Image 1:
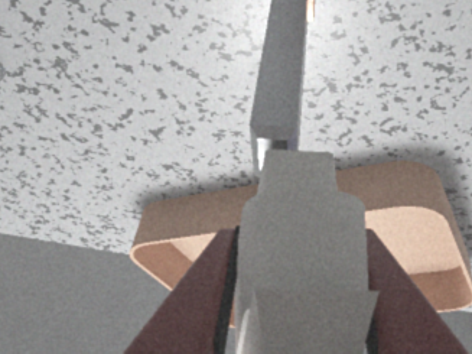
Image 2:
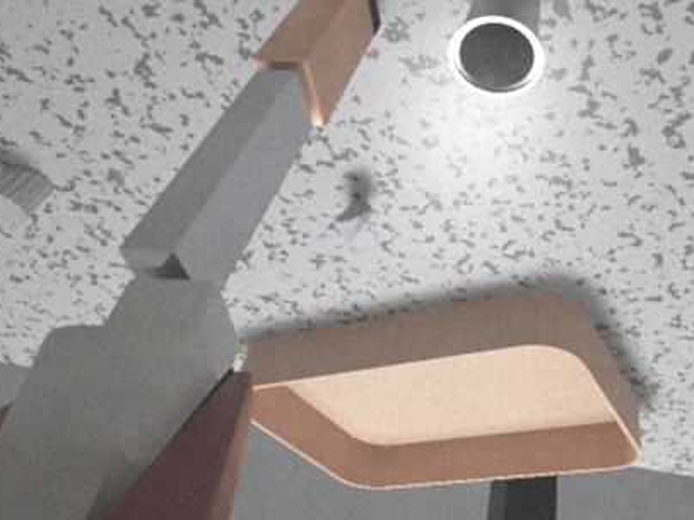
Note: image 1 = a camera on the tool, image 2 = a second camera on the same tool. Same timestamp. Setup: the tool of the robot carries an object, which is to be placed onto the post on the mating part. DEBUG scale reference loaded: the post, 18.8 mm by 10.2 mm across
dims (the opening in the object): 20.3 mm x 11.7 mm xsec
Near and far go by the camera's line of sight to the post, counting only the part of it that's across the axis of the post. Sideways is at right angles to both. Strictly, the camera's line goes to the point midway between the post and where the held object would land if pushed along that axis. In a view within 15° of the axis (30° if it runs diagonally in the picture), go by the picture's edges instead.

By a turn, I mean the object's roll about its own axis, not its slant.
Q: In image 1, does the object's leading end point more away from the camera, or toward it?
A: away

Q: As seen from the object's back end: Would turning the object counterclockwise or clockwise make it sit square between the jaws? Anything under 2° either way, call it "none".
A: counterclockwise

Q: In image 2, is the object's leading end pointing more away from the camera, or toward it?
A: away
